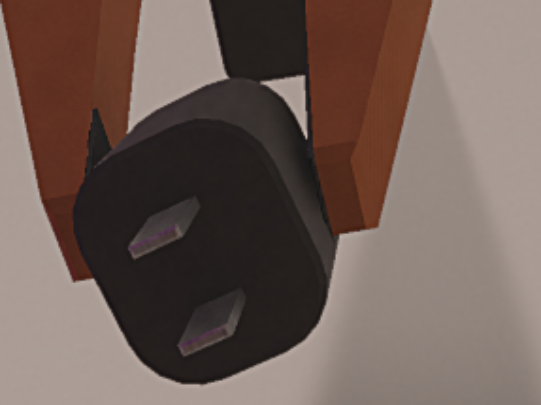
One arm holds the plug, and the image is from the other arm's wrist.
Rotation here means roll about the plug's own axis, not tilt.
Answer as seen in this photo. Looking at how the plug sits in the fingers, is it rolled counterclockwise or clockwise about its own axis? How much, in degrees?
Counterclockwise, 15°

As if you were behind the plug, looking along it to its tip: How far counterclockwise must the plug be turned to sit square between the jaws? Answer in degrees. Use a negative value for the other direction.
15

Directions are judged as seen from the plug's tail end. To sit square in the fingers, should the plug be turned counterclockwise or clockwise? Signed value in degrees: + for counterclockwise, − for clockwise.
15

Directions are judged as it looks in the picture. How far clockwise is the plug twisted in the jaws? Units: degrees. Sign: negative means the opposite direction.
-15

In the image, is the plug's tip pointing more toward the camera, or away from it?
Toward
